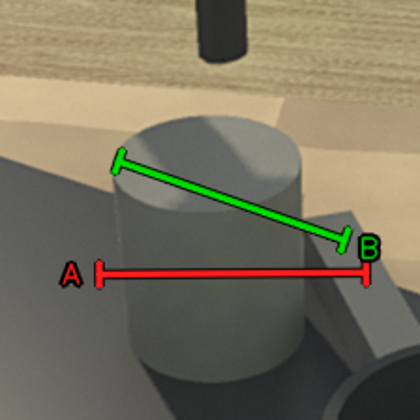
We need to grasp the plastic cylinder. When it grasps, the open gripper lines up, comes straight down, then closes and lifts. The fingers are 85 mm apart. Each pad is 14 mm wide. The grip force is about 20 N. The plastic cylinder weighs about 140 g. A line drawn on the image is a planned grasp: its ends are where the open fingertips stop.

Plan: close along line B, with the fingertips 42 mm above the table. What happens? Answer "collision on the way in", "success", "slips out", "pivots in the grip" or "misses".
success
